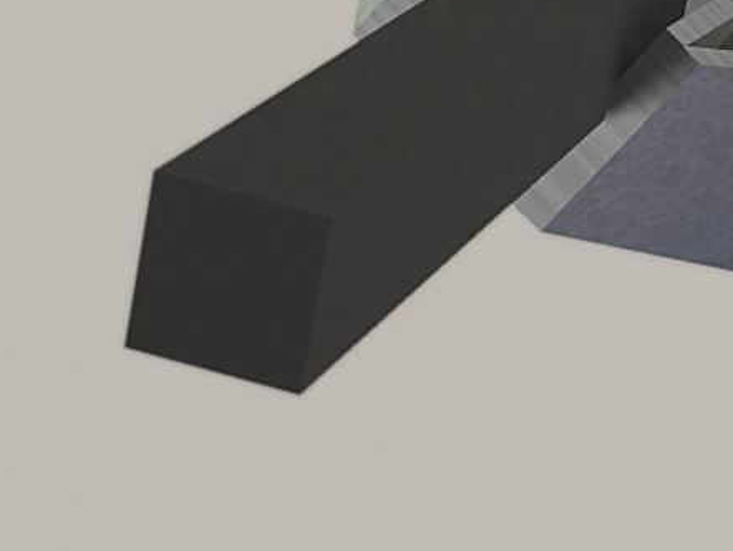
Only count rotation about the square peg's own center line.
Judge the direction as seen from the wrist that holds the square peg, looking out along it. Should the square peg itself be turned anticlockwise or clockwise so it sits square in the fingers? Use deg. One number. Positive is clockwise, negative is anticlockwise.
-32
